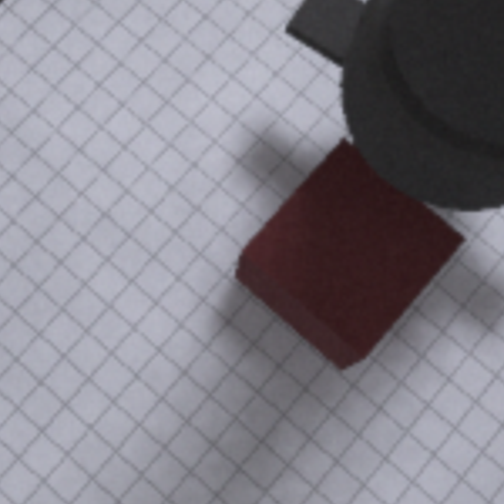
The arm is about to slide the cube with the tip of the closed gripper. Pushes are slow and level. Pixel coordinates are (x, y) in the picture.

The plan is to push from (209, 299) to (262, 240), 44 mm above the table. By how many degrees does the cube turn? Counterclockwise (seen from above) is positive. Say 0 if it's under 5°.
-14
